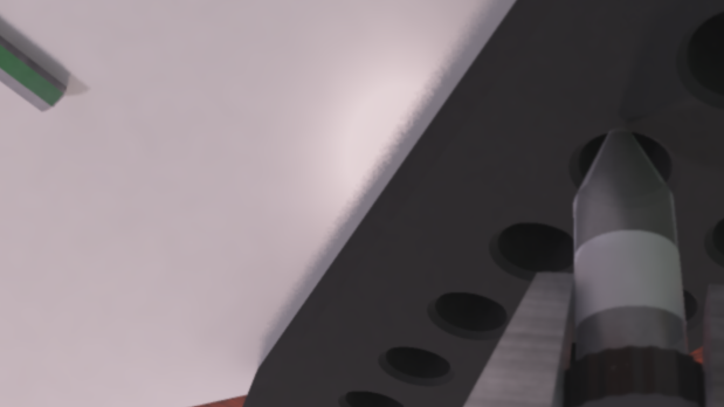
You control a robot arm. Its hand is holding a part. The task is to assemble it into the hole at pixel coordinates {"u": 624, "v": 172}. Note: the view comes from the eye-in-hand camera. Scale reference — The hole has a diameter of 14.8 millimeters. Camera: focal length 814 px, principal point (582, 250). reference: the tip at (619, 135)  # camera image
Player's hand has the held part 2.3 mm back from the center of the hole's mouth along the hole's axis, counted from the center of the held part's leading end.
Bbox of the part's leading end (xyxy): [608, 127, 631, 142]
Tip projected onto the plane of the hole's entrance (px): (620, 124)
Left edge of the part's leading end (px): (608, 135)
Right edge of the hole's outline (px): (671, 176)
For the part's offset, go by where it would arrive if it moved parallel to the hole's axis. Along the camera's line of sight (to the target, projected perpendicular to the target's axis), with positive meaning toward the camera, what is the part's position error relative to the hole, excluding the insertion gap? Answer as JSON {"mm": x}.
{"mm": 10}
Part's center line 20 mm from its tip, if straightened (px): (607, 242)
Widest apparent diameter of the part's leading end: 23 px
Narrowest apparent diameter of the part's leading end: 15 px
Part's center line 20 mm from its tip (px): (626, 251)
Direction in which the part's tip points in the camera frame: [-0.02, -0.84, 0.54]
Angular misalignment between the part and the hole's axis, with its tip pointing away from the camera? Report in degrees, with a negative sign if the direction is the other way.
-5.0
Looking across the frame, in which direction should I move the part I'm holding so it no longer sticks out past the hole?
To the right.
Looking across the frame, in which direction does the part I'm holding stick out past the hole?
To the left.
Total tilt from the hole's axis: 8.8°
